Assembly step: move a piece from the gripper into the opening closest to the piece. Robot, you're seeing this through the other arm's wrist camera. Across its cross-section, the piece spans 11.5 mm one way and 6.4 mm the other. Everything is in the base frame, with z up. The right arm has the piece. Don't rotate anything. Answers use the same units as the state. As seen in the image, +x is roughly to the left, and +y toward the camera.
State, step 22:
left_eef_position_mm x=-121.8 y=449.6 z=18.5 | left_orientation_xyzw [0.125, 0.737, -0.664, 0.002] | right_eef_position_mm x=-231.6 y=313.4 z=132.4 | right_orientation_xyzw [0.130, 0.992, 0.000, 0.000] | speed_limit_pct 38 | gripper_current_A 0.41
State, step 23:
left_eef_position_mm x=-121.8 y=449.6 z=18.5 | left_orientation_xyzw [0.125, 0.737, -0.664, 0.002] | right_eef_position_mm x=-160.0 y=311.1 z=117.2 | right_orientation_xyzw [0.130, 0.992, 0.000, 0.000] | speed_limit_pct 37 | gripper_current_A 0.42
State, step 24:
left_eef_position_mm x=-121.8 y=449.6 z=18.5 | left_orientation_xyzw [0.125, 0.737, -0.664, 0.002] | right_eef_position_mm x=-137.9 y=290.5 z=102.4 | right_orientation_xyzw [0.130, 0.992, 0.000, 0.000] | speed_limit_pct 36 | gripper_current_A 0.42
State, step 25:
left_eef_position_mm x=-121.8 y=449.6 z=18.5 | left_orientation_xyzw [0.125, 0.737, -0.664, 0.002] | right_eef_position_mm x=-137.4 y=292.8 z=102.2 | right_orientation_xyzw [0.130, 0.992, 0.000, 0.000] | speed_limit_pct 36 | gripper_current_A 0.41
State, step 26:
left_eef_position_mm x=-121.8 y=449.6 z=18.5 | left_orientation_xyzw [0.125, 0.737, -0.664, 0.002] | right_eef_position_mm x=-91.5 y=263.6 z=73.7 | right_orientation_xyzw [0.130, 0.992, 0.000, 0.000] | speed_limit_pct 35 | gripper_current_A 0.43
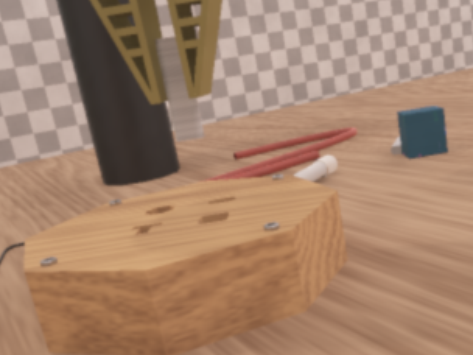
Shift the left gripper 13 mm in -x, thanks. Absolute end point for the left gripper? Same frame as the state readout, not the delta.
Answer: x=-134.8 y=449.6 z=18.5
